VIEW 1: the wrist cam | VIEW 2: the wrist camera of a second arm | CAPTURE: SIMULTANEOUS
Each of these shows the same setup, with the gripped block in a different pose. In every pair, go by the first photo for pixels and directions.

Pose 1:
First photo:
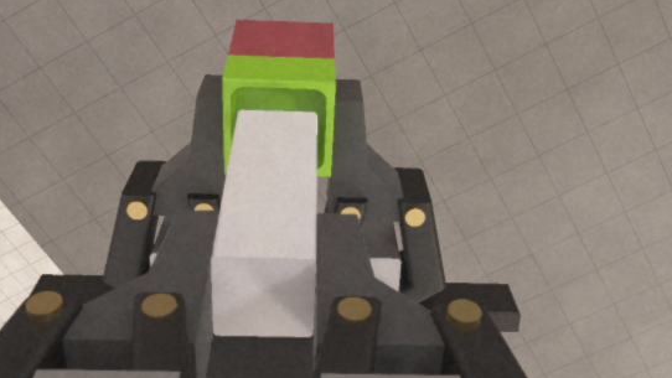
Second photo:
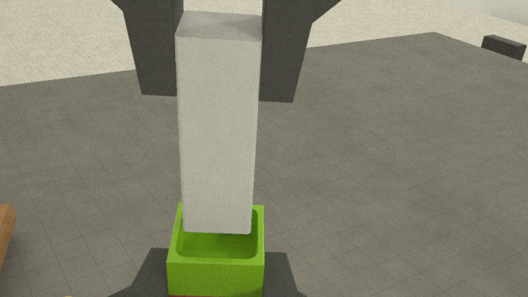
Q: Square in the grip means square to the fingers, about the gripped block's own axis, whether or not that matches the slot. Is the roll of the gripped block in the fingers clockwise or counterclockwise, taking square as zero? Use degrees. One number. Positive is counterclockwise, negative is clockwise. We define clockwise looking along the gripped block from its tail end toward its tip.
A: 0
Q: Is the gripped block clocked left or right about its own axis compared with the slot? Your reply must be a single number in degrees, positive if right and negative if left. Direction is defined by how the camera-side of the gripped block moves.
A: 0
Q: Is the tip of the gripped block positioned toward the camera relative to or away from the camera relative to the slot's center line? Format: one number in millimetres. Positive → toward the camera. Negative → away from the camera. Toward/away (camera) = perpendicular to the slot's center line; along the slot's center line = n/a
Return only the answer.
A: 0
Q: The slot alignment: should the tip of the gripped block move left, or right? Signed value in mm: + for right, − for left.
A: 0
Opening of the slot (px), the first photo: (278, 130)

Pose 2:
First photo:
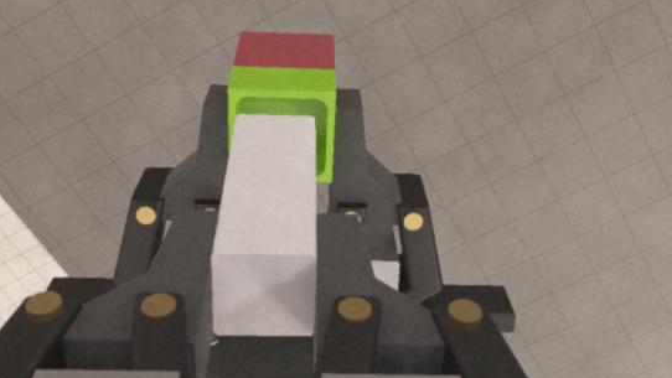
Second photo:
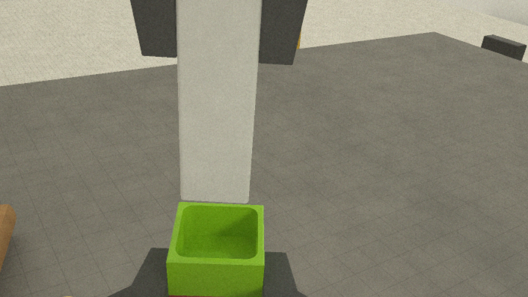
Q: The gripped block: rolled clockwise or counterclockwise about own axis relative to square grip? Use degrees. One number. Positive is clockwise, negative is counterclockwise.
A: 0
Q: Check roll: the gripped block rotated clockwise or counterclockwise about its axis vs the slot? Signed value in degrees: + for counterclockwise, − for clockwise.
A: 0
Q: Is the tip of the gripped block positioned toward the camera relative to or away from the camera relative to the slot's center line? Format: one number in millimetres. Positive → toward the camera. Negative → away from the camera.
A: 4
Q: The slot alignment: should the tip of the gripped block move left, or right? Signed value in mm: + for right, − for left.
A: 1
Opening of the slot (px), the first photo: (281, 138)

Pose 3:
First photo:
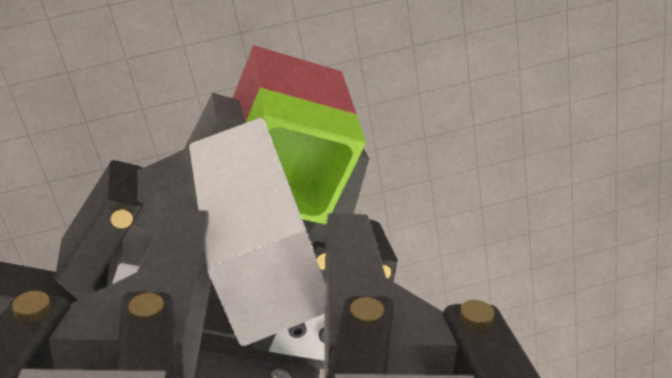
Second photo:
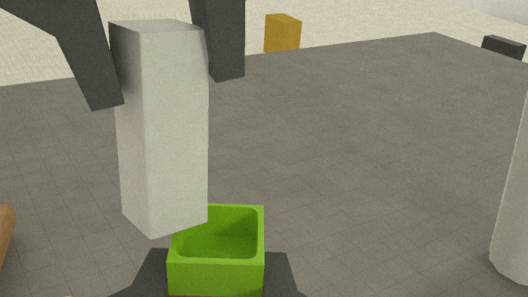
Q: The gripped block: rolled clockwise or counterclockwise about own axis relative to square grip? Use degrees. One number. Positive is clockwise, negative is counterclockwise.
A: -19
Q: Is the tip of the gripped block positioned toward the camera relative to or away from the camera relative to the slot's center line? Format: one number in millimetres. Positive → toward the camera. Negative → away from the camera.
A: 7
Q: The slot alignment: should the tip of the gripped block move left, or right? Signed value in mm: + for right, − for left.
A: 12
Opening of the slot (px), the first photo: (296, 173)
